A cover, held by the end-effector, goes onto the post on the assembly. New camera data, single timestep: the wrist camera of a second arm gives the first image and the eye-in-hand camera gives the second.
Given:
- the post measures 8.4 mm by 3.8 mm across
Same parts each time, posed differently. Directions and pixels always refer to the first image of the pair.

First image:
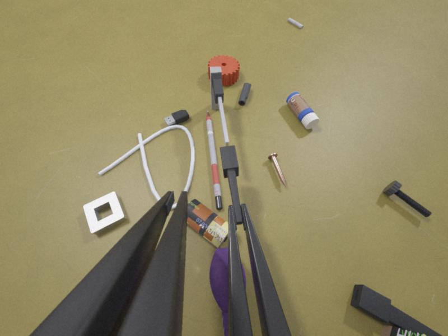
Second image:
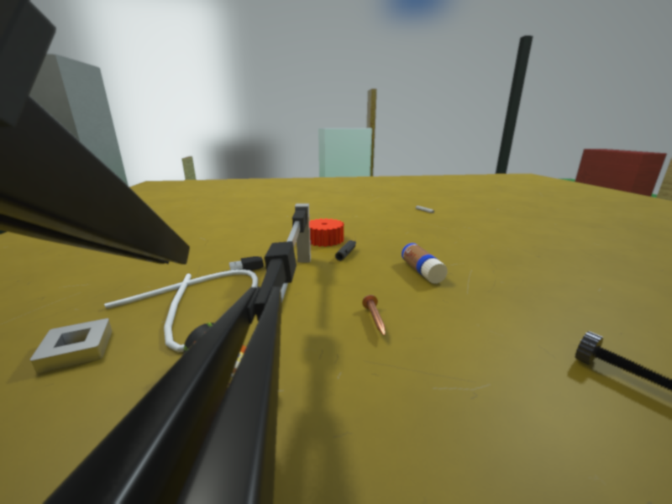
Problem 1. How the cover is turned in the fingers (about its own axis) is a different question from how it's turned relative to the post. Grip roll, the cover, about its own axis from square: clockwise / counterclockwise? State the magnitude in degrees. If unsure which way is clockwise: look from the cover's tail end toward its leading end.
Counterclockwise, 5 degrees
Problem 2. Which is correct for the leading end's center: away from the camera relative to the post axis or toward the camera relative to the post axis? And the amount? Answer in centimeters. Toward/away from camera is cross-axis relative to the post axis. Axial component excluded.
Toward, 0.19 cm

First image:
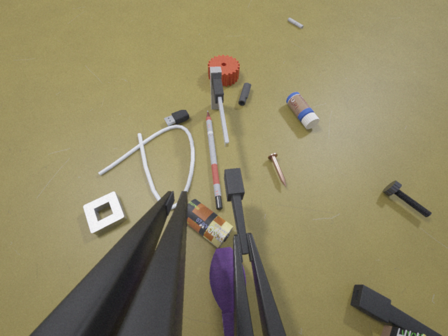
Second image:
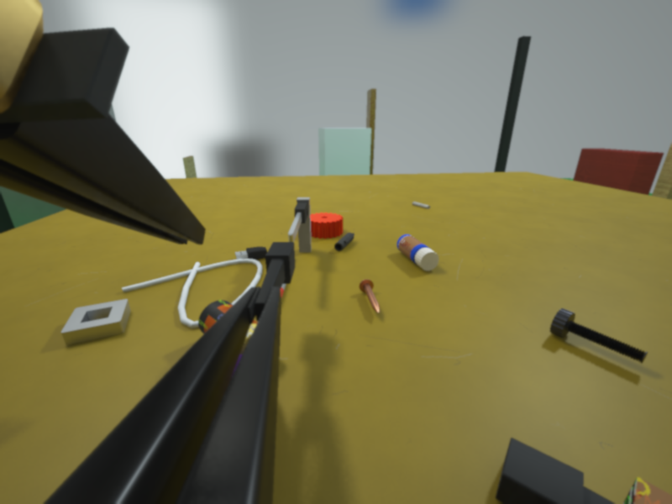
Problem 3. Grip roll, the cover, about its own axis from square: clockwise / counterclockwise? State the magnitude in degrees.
0 degrees
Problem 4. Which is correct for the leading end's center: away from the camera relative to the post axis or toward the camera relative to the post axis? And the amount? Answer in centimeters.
0.00 cm

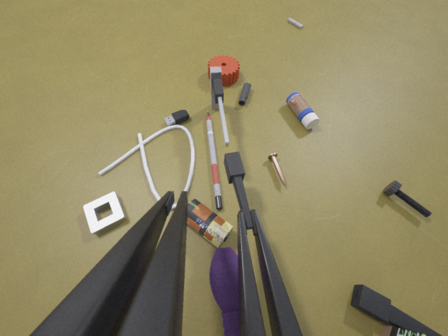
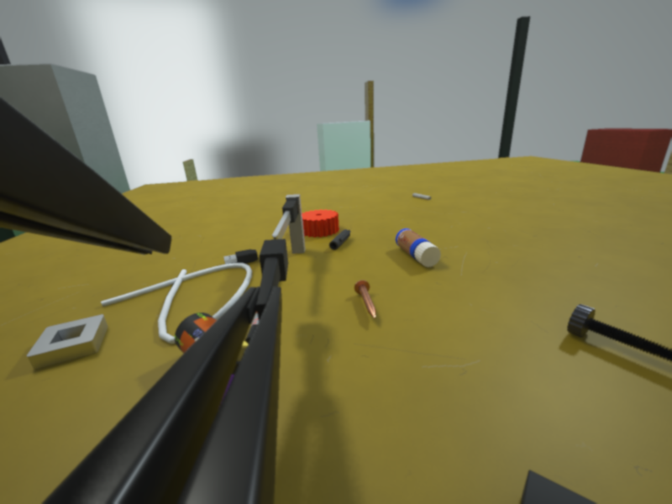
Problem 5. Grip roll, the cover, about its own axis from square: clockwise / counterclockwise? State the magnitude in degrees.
Counterclockwise, 2 degrees
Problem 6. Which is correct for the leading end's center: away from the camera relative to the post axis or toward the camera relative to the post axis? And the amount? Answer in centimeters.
Away, 0.41 cm

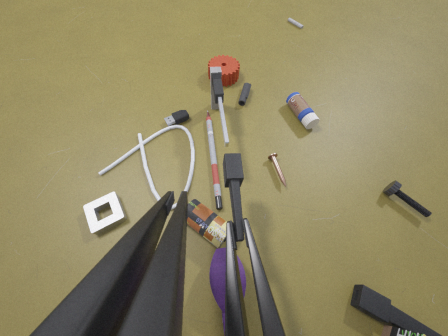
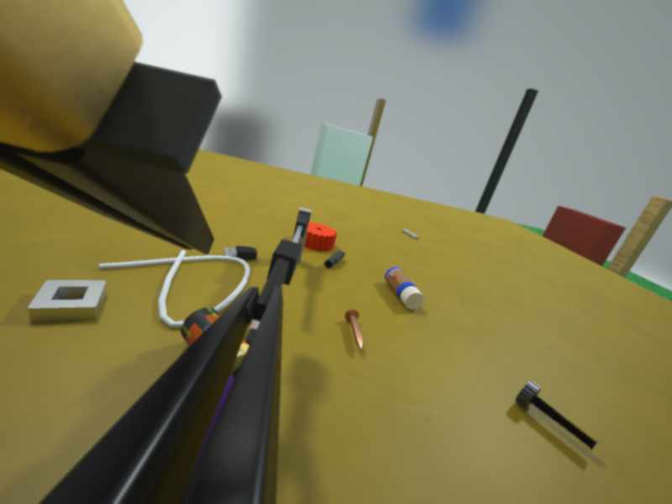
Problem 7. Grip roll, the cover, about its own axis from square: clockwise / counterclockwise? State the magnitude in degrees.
Clockwise, 17 degrees
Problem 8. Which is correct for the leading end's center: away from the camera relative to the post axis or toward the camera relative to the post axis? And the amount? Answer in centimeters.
Toward, 1.26 cm

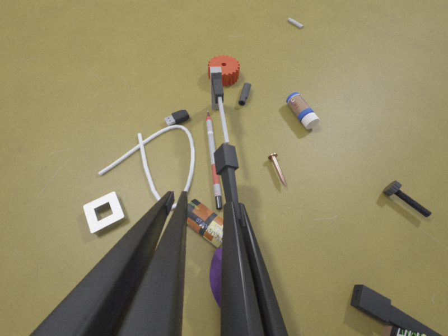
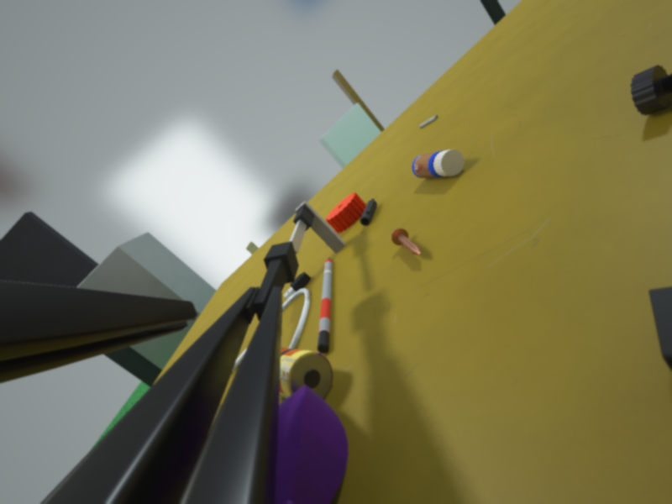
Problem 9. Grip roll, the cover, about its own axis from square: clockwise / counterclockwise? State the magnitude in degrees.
Counterclockwise, 13 degrees
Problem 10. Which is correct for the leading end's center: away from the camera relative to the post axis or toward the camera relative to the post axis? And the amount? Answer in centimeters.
Toward, 0.21 cm

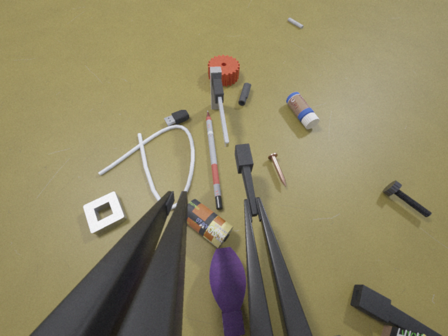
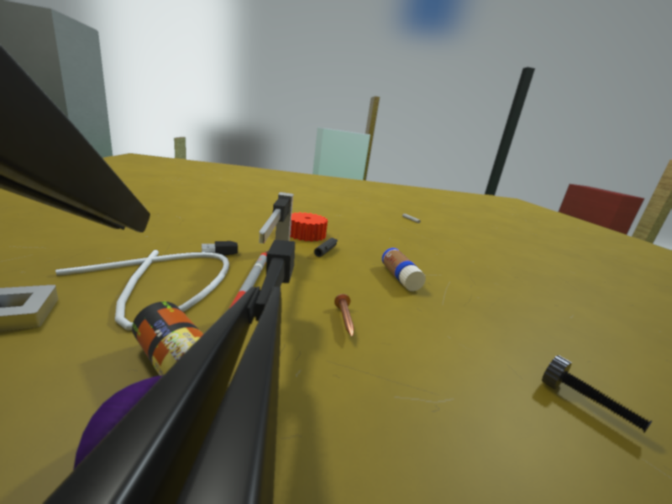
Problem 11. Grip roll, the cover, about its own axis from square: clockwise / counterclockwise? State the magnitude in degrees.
Clockwise, 5 degrees
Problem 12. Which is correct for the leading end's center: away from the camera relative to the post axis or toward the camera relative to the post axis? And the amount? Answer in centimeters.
Away, 1.17 cm
